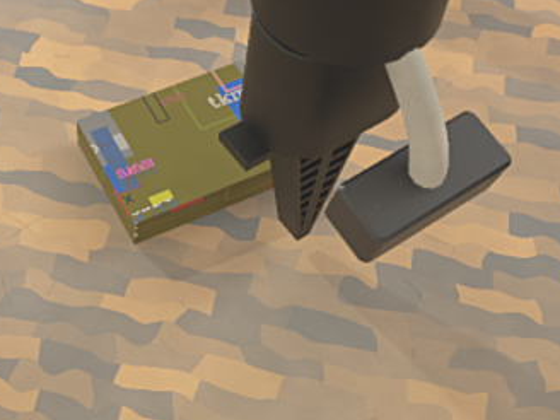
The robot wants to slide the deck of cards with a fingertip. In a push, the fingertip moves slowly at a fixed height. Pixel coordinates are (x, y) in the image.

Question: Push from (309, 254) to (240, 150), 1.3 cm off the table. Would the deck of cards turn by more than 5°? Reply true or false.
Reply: true
